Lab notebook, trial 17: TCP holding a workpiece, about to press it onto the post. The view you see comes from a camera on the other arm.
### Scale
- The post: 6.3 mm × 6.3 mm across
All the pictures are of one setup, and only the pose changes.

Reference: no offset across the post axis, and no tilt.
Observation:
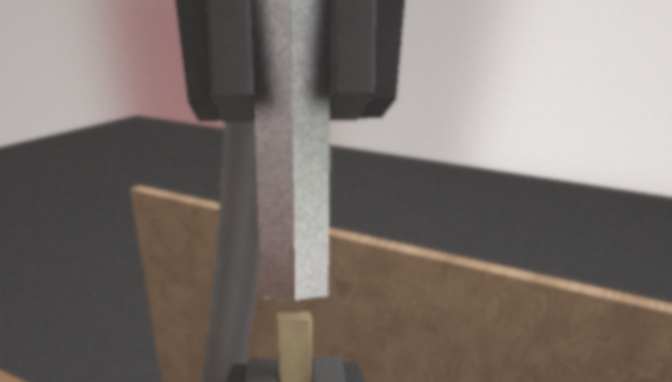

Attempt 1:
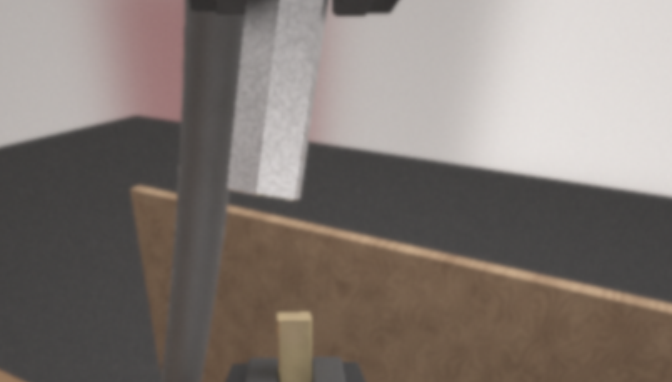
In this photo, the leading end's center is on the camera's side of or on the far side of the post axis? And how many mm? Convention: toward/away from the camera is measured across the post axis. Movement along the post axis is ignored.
far side, 3.3 mm

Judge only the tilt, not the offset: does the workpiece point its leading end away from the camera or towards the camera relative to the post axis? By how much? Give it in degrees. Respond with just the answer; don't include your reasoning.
0°

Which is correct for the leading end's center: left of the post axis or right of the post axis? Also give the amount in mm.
left, 5.1 mm

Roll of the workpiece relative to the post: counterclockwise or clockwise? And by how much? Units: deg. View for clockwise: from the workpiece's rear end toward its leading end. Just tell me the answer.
clockwise, 10°
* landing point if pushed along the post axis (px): (267, 312)

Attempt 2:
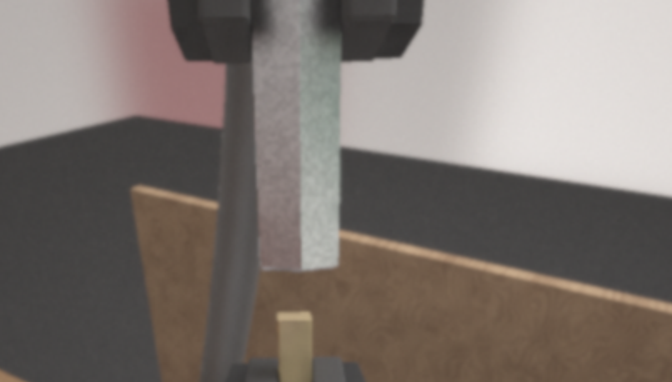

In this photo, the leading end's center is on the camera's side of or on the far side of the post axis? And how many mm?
camera's side, 11.7 mm

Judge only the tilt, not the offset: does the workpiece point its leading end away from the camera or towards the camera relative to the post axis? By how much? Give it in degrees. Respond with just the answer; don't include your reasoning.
0°

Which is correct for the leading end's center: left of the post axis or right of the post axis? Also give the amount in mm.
right, 0.7 mm

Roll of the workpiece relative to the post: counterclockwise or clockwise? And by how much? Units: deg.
counterclockwise, 2°
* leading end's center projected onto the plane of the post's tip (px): (298, 332)

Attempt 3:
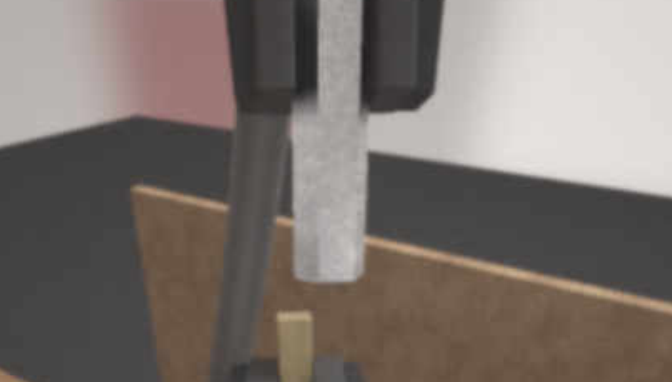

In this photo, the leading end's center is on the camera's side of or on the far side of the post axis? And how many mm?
far side, 7.6 mm

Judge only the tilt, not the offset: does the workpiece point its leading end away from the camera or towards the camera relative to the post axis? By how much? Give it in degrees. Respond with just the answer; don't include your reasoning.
0°

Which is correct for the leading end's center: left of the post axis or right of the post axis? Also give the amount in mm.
right, 6.8 mm

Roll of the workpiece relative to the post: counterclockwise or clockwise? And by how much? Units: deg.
clockwise, 23°
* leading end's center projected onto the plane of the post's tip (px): (328, 307)

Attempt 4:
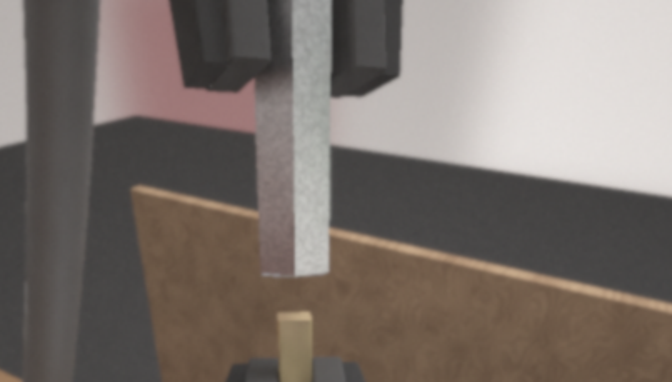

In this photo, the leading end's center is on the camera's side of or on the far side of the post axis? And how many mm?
0.0 mm

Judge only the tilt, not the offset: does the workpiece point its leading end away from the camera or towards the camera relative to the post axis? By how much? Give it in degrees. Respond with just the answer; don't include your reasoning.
0°

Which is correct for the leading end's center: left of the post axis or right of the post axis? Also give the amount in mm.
right, 0.1 mm

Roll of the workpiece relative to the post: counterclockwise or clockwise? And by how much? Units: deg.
0°
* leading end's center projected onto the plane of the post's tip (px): (294, 316)

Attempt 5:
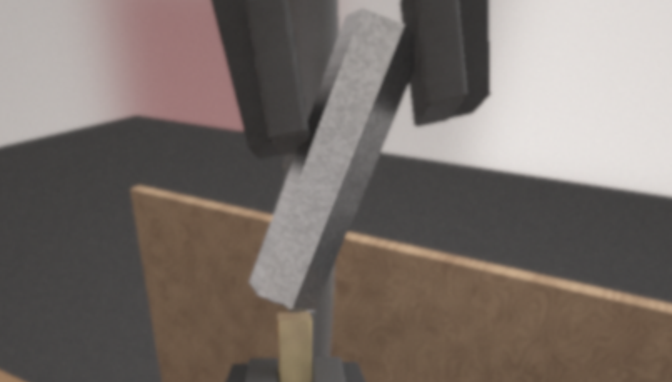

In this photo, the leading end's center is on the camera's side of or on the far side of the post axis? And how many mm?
far side, 2.5 mm

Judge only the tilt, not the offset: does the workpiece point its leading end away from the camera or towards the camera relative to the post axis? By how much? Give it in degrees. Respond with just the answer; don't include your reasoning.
0°

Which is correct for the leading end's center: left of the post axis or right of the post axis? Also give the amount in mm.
left, 2.4 mm

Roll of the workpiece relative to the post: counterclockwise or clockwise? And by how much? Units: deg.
counterclockwise, 15°
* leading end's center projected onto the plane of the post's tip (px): (281, 313)
